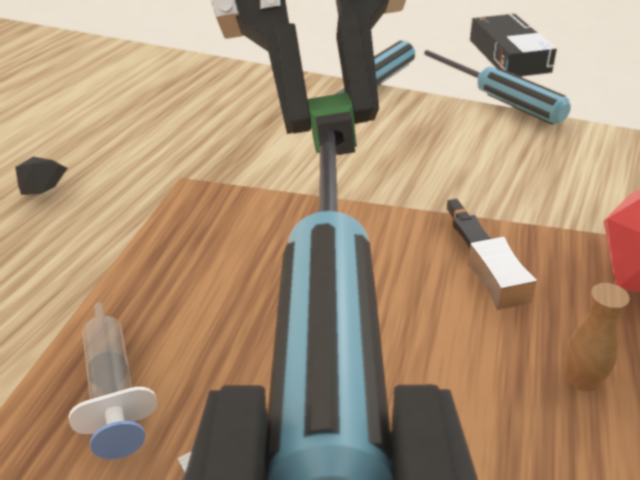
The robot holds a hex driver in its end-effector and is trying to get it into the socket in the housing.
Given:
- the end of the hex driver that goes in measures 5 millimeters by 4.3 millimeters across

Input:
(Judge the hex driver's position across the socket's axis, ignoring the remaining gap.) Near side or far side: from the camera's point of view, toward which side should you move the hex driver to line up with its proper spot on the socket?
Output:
Far side

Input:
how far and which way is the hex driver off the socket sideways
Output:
3 mm left

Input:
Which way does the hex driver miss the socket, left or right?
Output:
left

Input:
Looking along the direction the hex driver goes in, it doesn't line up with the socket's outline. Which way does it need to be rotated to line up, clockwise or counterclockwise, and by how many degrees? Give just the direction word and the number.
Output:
counterclockwise 7

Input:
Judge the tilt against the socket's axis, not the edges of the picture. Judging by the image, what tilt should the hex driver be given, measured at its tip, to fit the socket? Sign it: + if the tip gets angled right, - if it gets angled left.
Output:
-6°

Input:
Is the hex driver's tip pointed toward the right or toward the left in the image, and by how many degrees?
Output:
Toward the right, 6°
